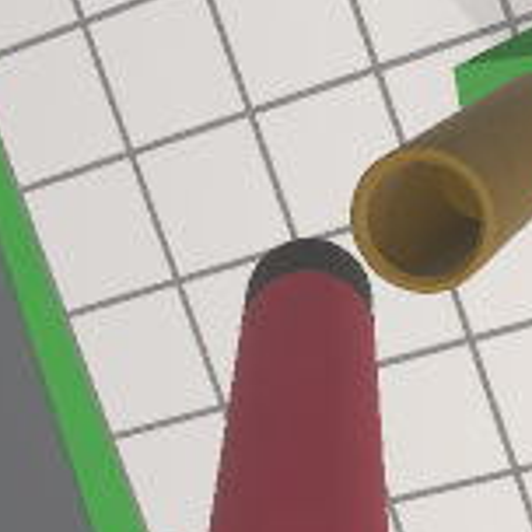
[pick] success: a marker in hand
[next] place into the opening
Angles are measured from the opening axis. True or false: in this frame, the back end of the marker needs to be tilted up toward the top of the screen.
True

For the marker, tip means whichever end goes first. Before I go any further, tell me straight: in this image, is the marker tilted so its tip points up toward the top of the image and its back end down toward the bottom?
Yes

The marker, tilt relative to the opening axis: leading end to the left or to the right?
left

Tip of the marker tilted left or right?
Left

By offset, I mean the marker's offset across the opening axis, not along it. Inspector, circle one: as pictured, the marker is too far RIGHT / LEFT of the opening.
Left

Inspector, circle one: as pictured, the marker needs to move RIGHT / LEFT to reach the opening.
Right

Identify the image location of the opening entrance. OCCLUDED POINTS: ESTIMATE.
x=420, y=221

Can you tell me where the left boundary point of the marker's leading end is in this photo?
x=254, y=297

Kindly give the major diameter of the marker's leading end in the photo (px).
109

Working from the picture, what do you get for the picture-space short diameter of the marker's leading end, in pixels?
103

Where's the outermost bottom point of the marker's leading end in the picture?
x=309, y=348

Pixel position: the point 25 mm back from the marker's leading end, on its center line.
x=306, y=366

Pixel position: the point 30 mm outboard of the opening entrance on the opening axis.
x=356, y=270

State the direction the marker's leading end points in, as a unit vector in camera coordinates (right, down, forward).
[0.00, -0.28, 0.96]

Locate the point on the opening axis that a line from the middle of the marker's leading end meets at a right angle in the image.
x=316, y=301

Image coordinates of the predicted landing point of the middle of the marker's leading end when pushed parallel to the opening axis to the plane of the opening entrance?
x=414, y=217

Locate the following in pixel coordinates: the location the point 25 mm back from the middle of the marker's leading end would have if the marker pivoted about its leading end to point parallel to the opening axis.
x=231, y=354
